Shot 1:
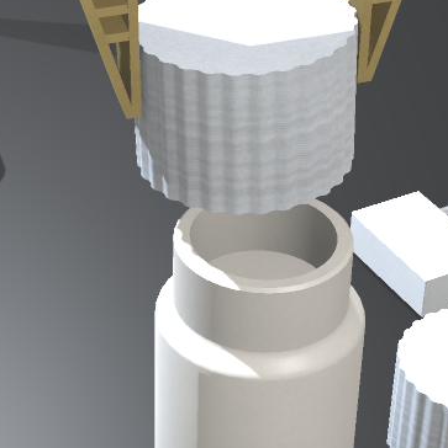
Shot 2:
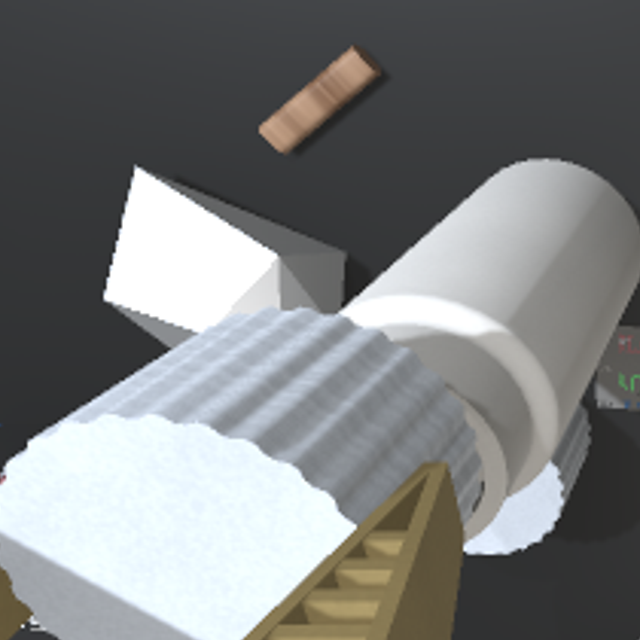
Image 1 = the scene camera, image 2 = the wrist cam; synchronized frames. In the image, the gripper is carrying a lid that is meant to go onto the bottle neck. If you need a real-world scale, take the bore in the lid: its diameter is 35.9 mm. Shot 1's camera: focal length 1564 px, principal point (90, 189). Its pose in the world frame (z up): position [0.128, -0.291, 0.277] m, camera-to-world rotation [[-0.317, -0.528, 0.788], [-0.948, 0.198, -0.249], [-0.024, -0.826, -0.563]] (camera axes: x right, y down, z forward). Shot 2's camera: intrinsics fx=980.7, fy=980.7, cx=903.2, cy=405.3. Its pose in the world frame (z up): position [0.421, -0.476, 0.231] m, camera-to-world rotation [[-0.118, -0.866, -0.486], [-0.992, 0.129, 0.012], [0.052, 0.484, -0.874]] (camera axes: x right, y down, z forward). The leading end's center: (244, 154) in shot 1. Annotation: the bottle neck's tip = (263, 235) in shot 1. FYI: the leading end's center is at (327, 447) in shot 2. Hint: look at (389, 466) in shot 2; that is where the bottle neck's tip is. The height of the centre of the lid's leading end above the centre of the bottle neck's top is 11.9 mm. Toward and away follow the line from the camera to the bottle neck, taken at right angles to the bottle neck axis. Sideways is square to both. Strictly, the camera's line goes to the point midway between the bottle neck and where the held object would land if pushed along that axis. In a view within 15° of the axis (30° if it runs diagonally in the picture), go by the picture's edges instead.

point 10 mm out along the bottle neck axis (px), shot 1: (265, 192)
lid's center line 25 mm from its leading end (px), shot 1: (242, 39)
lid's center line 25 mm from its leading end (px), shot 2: (217, 556)
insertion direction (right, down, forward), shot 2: [-0.05, -0.48, 0.87]
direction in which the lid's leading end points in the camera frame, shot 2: [-0.01, -0.46, 0.89]
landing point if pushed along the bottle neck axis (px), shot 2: (364, 405)
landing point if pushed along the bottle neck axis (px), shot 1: (242, 204)
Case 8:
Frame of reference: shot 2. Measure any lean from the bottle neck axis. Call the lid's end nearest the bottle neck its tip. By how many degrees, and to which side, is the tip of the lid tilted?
3° to the right
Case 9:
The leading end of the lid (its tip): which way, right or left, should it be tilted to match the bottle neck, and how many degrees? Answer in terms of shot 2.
Left, 3°
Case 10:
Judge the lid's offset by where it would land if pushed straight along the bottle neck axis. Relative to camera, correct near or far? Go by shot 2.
Far
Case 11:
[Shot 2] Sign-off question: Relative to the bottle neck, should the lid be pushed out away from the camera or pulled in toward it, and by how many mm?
Out away from the camera, 7.1 mm
